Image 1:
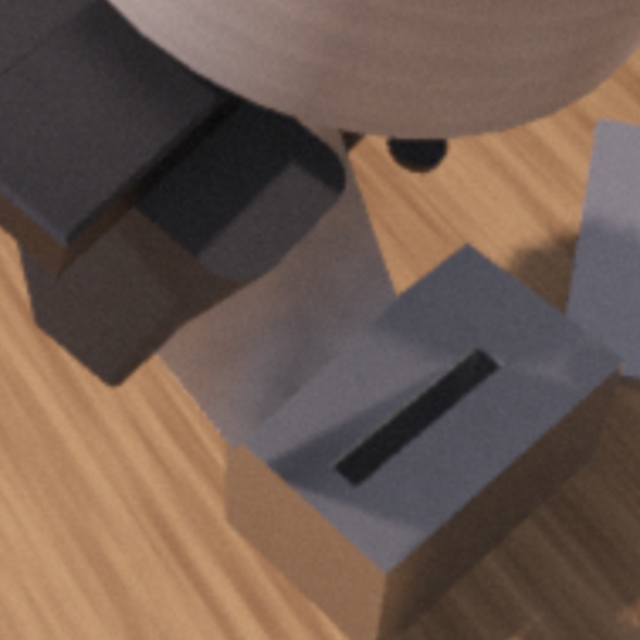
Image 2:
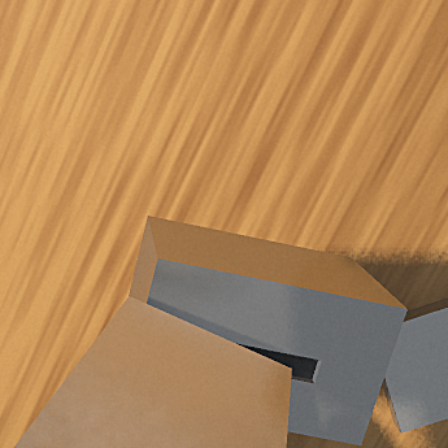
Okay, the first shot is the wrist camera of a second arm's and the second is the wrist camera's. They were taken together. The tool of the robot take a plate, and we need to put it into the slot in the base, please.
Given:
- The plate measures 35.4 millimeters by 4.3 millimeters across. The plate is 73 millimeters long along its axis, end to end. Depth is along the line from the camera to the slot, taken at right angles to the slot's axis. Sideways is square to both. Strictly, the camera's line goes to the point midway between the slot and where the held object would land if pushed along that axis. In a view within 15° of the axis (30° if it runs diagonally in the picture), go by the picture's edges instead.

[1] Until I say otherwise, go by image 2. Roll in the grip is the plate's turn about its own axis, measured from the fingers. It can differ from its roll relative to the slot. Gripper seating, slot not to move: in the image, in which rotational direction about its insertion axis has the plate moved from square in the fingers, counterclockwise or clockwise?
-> Clockwise
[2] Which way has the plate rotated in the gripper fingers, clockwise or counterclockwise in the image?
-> Clockwise
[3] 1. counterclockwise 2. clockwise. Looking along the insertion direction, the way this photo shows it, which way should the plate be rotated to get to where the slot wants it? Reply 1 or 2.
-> 1
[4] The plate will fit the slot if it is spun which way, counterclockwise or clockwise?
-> counterclockwise
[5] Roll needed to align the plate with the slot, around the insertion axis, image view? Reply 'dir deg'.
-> ccw 4
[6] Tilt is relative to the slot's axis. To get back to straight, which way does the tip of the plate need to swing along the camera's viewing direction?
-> Toward the camera
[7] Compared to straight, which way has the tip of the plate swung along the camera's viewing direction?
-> Away from the camera
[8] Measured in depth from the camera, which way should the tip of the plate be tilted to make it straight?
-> Toward the camera
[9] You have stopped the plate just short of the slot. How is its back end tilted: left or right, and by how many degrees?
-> Left, 18°
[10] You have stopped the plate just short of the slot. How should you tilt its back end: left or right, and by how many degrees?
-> Right, 18°
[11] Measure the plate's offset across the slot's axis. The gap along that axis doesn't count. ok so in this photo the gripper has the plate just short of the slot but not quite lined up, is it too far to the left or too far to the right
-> too far to the left
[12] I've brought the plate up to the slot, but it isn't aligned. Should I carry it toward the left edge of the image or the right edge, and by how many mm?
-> The right edge, 6.9 mm
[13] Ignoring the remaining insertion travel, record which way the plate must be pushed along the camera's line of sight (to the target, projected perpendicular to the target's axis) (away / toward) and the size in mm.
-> Away, 18.4 mm
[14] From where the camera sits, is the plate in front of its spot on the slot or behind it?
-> in front
